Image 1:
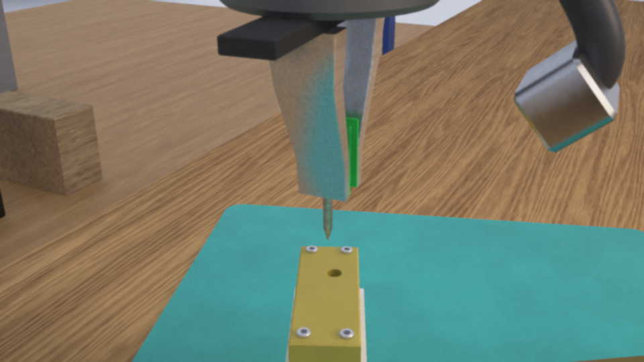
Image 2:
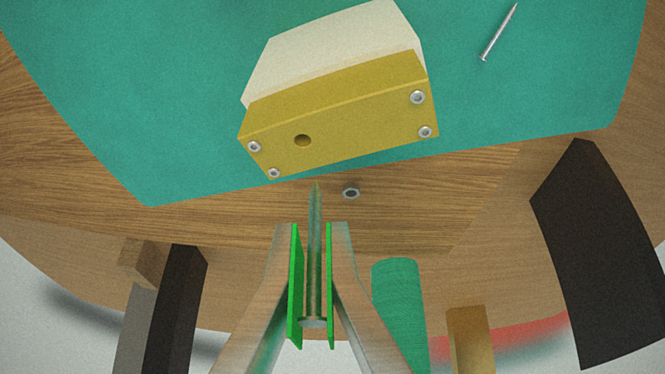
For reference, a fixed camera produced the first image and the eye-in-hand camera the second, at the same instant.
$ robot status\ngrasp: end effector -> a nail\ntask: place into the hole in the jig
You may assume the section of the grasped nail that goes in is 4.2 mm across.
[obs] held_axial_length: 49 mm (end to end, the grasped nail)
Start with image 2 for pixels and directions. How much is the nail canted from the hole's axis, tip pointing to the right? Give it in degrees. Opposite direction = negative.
-1.5
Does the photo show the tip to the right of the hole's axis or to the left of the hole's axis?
right
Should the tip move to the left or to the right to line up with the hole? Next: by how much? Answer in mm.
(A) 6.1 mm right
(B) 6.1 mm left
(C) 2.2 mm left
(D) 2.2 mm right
B
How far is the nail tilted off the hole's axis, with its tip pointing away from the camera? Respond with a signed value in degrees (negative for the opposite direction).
0.2
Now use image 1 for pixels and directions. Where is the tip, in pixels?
[327, 239]
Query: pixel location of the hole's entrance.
[333, 272]
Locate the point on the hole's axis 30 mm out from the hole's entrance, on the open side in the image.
[334, 212]
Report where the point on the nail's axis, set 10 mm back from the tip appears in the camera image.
[327, 219]
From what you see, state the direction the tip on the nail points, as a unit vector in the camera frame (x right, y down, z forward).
[0.01, 0.91, 0.42]
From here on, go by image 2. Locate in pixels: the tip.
[315, 180]
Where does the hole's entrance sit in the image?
[302, 141]
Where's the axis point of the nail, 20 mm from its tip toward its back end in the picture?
[314, 229]
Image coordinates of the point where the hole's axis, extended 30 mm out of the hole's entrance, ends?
[295, 203]
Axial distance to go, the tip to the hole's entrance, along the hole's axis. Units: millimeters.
19.7 mm
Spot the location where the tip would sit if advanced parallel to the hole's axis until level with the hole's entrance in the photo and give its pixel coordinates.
[318, 142]
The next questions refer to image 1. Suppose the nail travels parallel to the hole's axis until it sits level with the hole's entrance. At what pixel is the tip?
[327, 279]
